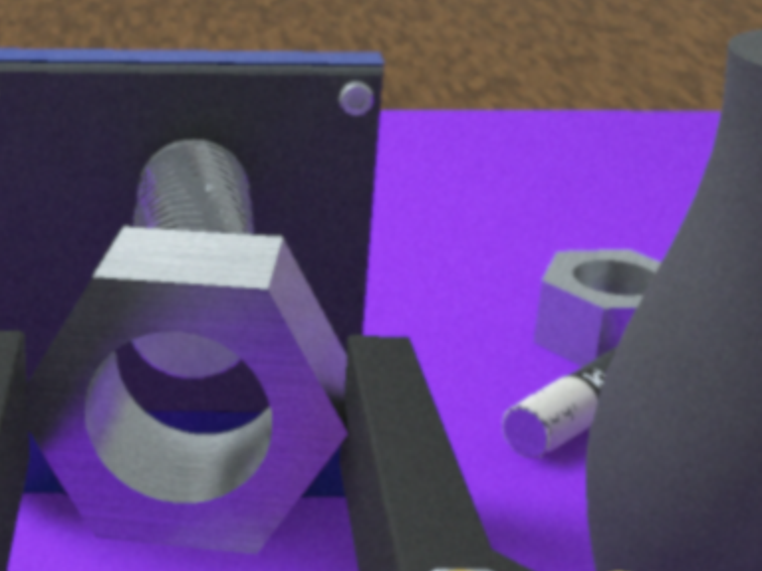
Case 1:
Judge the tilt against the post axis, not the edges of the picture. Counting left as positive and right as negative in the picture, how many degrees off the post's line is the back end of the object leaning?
8°
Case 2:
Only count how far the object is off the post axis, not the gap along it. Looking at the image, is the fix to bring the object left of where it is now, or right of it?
The fix is to bring it left.
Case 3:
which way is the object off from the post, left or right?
right
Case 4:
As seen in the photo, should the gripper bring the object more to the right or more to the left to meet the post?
It should bring it more to the left.
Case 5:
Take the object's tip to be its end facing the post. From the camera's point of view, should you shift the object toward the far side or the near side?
The far side
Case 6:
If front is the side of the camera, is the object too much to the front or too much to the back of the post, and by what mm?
Too much to the front, 13.2 mm.
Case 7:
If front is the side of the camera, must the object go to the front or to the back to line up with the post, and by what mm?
To the back, 13.2 mm.
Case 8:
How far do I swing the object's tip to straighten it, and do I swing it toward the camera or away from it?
5°, toward the camera
